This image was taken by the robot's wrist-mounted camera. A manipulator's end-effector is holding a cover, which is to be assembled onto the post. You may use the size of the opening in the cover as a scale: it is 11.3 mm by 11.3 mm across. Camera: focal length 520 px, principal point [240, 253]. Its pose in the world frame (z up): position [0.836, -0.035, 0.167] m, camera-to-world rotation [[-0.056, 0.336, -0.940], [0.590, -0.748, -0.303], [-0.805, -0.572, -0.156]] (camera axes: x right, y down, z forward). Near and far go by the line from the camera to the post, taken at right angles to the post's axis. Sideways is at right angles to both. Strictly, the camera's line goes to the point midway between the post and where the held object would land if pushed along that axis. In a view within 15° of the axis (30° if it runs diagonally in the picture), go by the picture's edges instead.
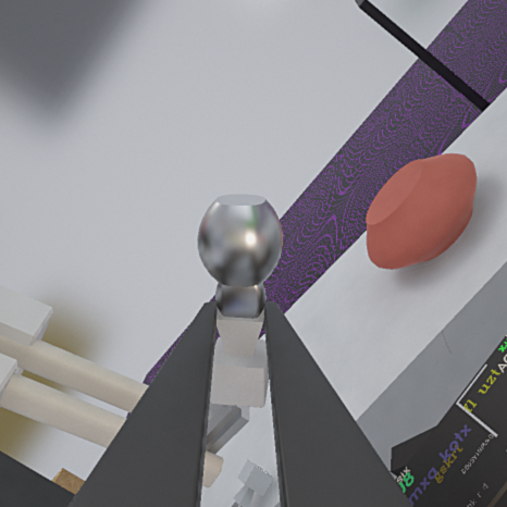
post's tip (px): [237, 401]
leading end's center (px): [240, 390]
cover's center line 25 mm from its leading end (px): [240, 320]
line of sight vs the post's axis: 55°
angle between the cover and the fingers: 90°
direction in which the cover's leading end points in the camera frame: [0.00, 0.94, 0.34]
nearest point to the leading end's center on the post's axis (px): [247, 391]
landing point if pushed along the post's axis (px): [229, 400]

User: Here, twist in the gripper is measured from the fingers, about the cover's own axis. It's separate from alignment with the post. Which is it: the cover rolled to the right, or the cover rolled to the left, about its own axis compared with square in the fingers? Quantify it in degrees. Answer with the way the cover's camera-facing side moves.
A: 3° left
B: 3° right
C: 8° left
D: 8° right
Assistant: C

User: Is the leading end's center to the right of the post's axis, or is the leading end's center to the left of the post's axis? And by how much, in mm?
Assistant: 1.9 mm left

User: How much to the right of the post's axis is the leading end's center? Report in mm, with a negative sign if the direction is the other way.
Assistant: -1.9

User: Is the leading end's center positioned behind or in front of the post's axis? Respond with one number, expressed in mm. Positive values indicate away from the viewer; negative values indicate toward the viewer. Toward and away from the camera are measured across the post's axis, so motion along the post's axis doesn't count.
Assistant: -2.5

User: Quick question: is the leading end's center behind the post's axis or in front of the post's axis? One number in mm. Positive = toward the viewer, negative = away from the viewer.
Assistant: +2.5

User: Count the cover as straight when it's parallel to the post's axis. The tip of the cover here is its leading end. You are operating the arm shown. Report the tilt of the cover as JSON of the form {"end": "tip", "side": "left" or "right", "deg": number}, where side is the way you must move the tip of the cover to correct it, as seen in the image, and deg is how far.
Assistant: {"end": "tip", "side": "left", "deg": 36}

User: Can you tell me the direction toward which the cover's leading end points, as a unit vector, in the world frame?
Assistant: [0.00, -0.81, -0.59]

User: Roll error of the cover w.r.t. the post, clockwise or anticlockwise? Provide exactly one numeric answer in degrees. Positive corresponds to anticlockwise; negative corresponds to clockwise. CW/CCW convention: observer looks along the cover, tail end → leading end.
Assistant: -8

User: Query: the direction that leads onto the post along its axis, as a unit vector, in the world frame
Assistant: [-0.10, -1.00, 0.00]

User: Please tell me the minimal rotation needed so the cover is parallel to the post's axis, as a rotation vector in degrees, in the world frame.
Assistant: [-36, 4, -5]

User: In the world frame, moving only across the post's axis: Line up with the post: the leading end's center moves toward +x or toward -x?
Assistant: -x
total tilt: 37°
